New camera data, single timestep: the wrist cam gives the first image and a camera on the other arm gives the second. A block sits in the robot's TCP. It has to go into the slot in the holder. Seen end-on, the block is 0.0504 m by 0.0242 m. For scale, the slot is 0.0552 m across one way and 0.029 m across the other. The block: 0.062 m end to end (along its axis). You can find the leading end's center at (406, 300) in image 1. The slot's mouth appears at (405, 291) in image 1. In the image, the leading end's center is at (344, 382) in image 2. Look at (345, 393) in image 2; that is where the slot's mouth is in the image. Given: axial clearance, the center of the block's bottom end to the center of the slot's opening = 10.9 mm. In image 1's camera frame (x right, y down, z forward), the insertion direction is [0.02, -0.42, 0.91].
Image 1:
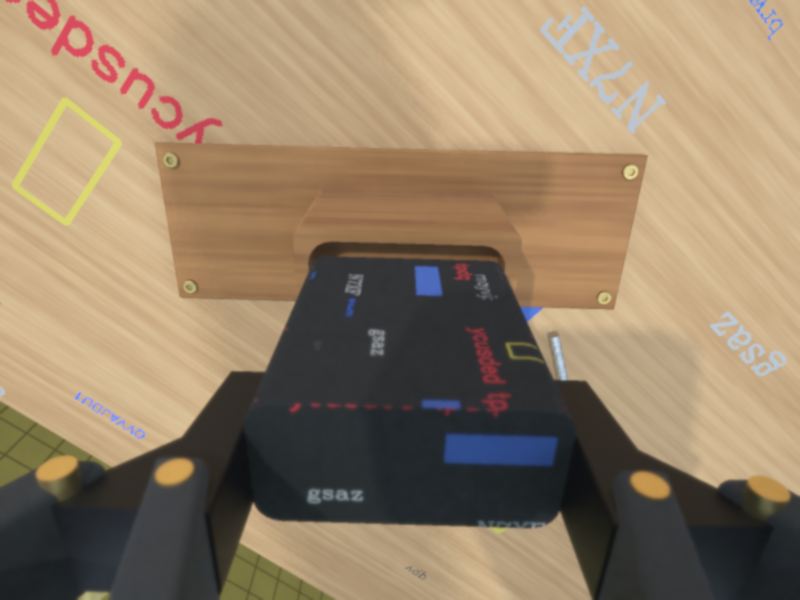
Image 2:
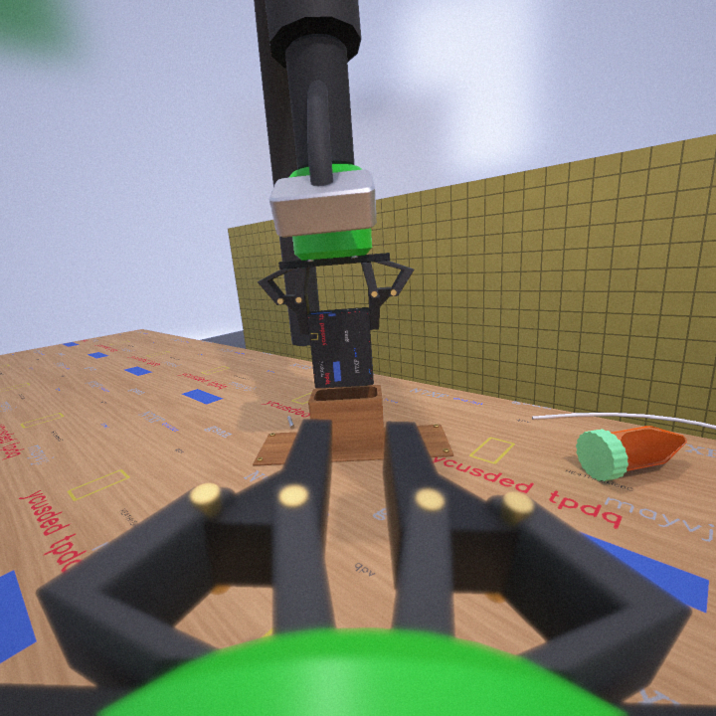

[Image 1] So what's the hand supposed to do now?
Shift the block 2.2 mm away from the viewer. Then slide it straight in.
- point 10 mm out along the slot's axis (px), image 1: (405, 306)
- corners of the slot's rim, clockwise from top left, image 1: (307, 240), (507, 246), (496, 338), (311, 333)
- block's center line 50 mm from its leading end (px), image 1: (407, 420)
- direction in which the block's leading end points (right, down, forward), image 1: [0.02, -0.42, 0.91]
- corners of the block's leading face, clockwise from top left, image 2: (317, 379), (373, 376), (373, 385), (314, 388)
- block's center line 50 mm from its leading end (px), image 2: (339, 325)
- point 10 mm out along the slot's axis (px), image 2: (344, 382)
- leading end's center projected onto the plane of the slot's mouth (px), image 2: (345, 394)
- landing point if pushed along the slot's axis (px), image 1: (405, 284)

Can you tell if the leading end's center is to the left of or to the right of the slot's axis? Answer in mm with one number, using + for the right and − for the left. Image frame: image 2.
-0.2
